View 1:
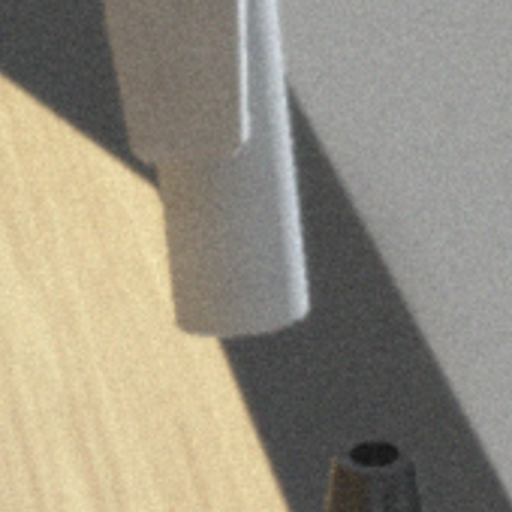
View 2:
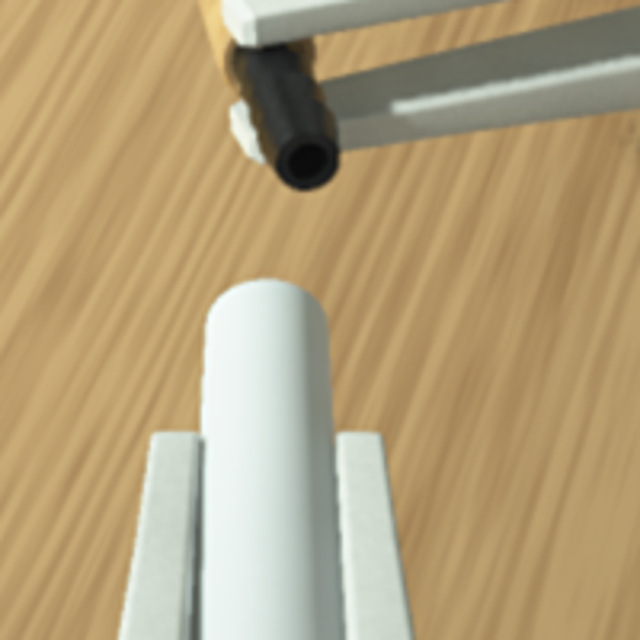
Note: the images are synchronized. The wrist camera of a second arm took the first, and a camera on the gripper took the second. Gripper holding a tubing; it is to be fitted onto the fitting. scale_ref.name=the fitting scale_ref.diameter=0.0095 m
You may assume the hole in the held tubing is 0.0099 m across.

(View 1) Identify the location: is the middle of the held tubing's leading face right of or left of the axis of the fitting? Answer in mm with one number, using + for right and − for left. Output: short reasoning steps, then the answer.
Leading end at (242, 319), fitting at (374, 453)
Gap along the axis ≈ 10.5 mm
Pushed straight on, it lands at (245, 417)
Its miss has a component of 128.0 px left
Scale that way ≈ 10.48 px/mm
Offset = 128.0 / 10.48 = 12.2 mm
=> -12.2
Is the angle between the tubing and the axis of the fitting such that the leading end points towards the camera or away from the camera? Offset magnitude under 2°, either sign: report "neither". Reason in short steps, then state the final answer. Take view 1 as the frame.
If it were straight, the tubing would be seen about 65° from end-on
It's seen about 76° from end-on
Its tail end leans 76 - 65 = 11° away from the camera, so its leading end points towards the camera
=> Towards
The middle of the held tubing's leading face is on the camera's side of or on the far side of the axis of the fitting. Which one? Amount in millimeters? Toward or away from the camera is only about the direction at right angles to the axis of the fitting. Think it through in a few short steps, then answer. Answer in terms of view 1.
View 1: leading end at (242, 319), fitting at (374, 453)
View 2: leading end at (267, 326), fitting at (308, 162)
Let g be the gap along the axis, d the offset away from view 1's camera, and s the offset to the right in view 1
s ≈ -12.2 mm
In view 1 it looks 12.6 mm out along the axis: 0.87 g + 0.5 d + 0.03 s = 12.6
In view 2 it looks -10.2 mm across the axis (right is positive): -0.97 d + 0.22 s = -10.2
Solving: g = 10.5 mm, d = 7.7 mm
=> Far side, 7.7 mm
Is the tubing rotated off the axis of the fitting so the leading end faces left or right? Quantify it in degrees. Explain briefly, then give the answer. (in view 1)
Leading end at (242, 319)
10 mm back along its center line: (230, 216)
If it were straight, that would be at (238, 221)
The difference has a component of 8.6 px left
At about 10.56 px/mm, that's 8.6 / 10.56 = 0.8 mm
Its tail end leans asin(0.8 / 10) = 5° that way, so its leading end points right
=> Right, 5°
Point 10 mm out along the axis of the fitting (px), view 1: (373, 355)
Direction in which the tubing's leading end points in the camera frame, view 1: [0.10, 0.99, 0.07]
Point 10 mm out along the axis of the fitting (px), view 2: (327, 210)
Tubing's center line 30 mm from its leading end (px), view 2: (267, 567)
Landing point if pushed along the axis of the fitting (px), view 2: (251, 269)
